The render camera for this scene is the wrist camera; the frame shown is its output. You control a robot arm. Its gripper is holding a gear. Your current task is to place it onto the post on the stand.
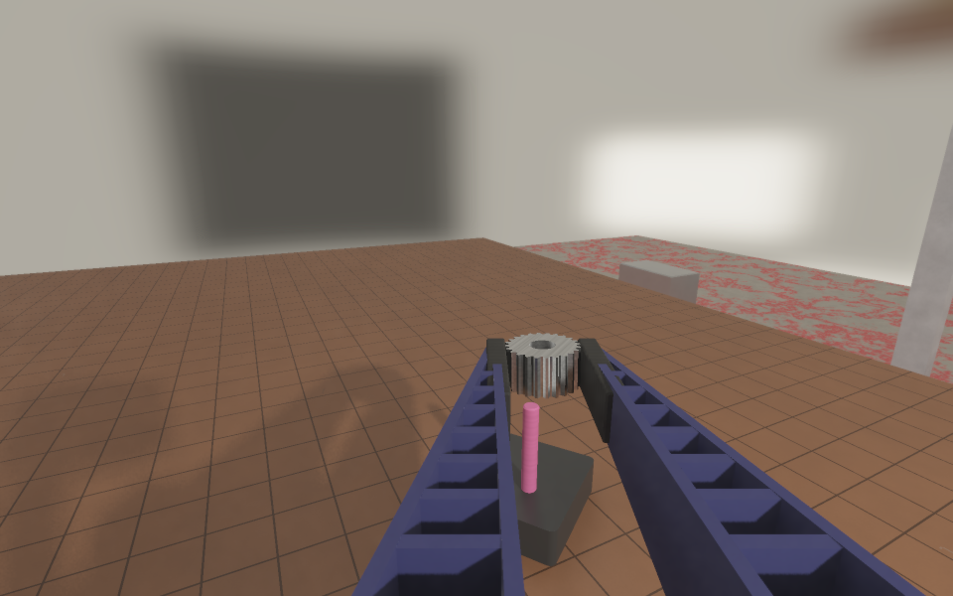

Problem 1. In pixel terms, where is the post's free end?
(531, 405)

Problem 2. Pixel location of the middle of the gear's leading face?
(542, 382)

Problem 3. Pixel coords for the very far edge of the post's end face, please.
(531, 402)

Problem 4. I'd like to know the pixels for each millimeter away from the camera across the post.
1.1

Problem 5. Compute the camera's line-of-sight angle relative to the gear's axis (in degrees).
66 degrees

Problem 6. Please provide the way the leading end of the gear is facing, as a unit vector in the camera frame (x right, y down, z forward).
[0.03, 0.97, 0.24]

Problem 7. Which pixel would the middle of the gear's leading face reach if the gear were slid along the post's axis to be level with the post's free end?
(539, 464)

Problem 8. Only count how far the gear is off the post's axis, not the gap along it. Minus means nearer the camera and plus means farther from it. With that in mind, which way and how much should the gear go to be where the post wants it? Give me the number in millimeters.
+42 mm

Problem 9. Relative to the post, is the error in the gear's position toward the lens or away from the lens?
Toward the lens

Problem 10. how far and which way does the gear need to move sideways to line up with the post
4 mm left

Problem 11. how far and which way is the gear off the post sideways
4 mm right

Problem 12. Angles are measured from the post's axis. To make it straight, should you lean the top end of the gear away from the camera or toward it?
toward

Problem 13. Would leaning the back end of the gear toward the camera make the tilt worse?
No
